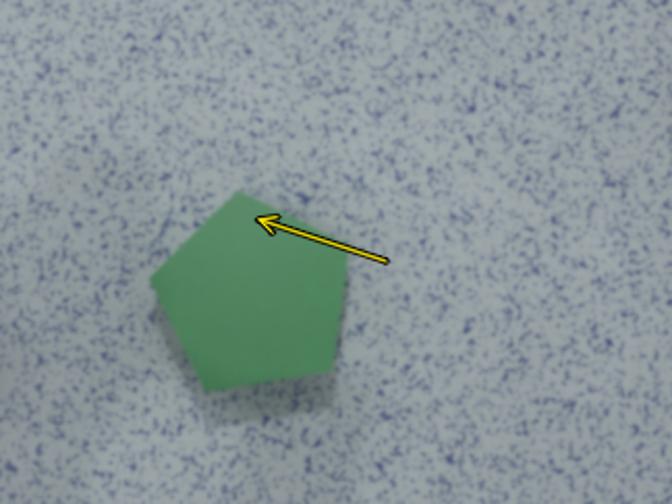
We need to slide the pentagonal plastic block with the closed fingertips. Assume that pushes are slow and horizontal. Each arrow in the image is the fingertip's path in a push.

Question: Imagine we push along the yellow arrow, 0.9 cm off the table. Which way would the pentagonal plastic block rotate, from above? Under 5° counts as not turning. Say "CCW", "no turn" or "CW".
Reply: CCW
